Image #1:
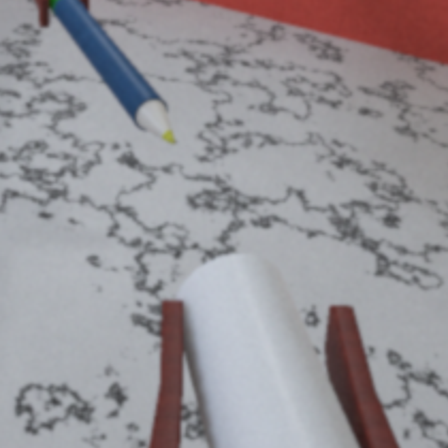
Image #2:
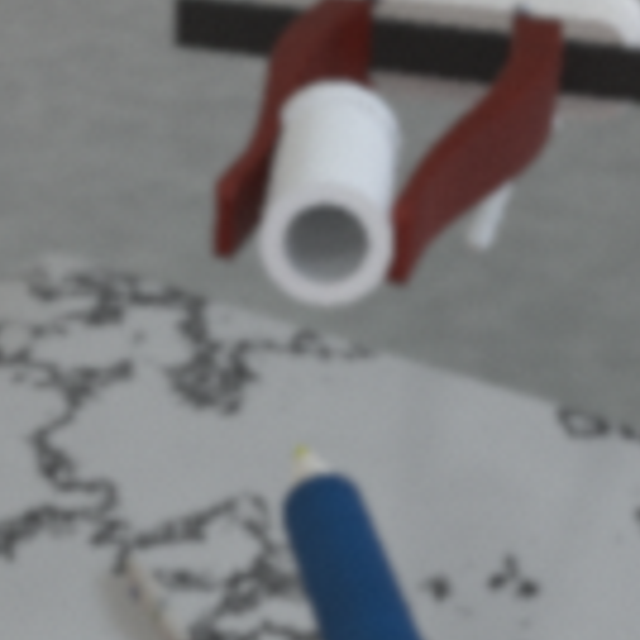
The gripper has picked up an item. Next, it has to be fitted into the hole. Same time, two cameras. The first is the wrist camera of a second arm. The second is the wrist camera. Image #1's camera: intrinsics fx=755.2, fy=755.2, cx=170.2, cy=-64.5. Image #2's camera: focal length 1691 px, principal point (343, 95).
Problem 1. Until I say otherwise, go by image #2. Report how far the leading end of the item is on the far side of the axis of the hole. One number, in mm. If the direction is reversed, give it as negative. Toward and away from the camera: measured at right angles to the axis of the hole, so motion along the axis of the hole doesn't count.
5
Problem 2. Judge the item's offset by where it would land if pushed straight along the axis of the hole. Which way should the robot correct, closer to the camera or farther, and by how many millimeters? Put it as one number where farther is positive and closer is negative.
-5 mm
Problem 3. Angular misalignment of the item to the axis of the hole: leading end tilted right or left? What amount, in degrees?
left, 14 degrees
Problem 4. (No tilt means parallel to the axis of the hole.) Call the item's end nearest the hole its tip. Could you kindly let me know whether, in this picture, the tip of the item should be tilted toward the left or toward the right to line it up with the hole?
The tip should be tilted toward the right.
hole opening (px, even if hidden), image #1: (230, 300)
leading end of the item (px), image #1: (173, 142)
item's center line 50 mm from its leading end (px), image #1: (104, 55)
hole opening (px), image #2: (326, 243)
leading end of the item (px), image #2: (299, 449)
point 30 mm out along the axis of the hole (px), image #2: (318, 324)
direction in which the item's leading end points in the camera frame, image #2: [-0.21, -0.30, 0.93]
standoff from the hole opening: 56 mm
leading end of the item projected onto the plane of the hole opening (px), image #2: (317, 273)
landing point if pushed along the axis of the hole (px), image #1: (234, 321)
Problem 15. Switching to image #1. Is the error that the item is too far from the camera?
Yes
